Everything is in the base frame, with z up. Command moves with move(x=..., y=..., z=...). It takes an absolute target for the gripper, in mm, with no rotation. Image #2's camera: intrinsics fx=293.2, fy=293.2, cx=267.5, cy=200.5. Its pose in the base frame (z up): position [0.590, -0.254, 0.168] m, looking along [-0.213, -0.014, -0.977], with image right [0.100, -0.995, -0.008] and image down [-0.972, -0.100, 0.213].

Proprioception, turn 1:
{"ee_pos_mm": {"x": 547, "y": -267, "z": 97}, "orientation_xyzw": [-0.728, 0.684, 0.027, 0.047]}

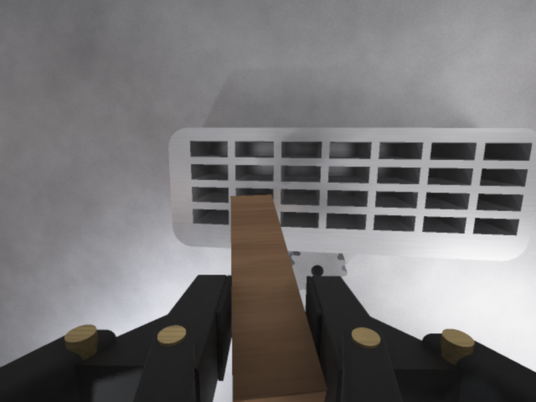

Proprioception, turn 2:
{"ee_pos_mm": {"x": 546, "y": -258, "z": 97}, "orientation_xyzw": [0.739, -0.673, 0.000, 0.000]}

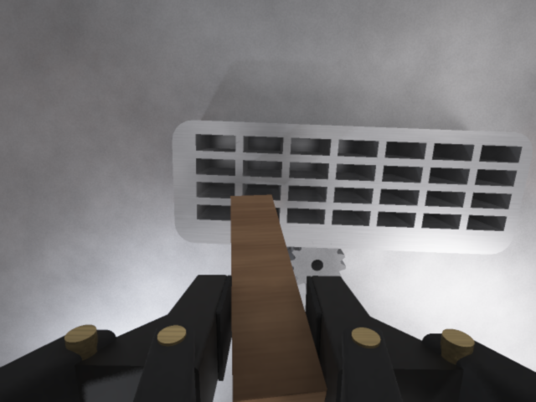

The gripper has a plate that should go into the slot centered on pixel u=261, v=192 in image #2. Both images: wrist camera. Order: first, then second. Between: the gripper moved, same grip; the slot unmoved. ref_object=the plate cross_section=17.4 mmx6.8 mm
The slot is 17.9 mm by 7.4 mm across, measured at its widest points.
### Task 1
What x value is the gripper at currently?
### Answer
546
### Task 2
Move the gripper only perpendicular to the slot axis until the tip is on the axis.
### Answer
move(x=549, y=-262, z=97)
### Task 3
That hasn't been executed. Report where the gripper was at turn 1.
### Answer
{"x": 547, "y": -267, "z": 97}
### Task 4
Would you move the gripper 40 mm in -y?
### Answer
move(x=546, y=-298, z=97)
